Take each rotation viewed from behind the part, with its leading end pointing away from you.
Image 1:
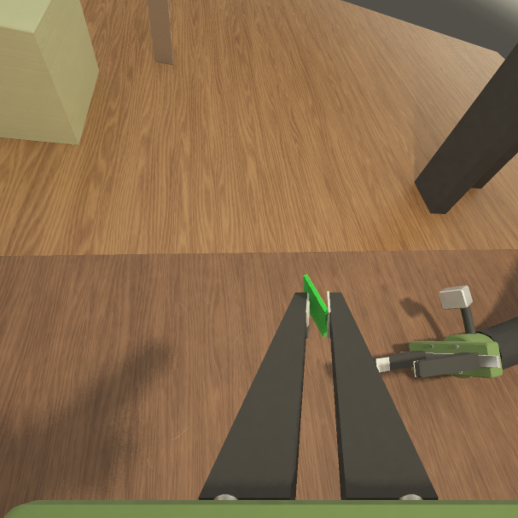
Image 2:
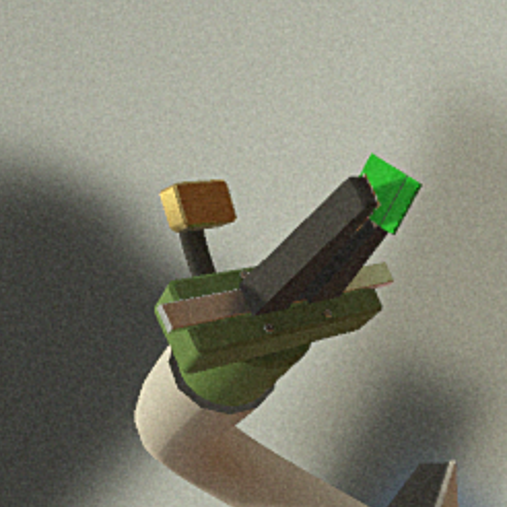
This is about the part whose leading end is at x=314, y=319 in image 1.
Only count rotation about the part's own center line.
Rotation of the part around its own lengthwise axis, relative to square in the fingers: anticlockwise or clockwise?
Anticlockwise

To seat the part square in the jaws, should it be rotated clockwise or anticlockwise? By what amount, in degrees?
Clockwise, 28 deg
